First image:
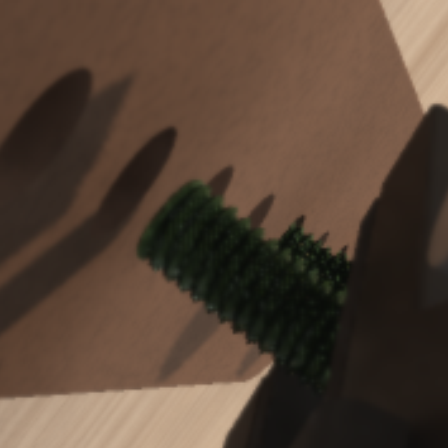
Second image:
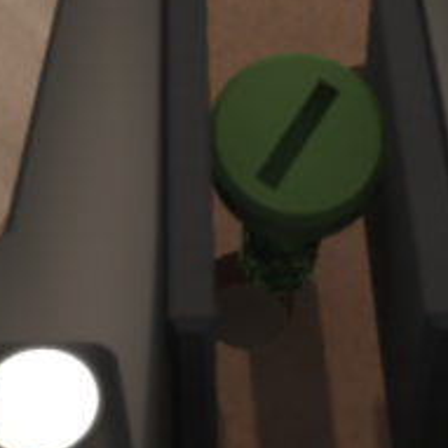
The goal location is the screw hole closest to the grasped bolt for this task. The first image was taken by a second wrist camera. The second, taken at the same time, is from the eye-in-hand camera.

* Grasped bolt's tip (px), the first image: (167, 217)
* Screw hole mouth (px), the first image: (134, 183)
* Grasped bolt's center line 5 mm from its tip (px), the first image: (251, 283)
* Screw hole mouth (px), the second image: (244, 298)
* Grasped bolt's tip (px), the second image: (277, 257)
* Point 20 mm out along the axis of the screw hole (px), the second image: (248, 189)
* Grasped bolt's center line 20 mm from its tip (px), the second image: (294, 153)
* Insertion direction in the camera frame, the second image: [0.03, 0.54, 0.84]
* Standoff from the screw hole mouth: 1 mm
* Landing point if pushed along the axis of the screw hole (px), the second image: (276, 264)
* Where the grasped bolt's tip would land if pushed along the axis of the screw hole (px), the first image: (141, 198)
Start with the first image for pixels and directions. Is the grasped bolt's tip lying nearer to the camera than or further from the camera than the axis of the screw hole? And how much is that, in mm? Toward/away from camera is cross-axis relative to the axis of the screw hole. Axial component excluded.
Further, 3 mm
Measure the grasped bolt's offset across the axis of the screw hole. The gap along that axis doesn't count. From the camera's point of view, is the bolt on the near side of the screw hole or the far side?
The far side.
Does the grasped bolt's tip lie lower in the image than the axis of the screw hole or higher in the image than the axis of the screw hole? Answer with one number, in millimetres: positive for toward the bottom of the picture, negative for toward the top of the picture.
0
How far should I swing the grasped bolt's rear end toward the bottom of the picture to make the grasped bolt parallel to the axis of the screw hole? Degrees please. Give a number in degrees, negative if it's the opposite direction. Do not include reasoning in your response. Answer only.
-2
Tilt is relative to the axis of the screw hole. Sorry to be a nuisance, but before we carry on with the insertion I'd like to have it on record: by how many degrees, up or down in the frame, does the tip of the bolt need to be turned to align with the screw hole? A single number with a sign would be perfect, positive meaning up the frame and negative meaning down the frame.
-2°
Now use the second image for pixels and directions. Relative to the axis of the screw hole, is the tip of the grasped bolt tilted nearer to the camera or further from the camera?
Further
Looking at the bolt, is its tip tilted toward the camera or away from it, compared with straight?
away
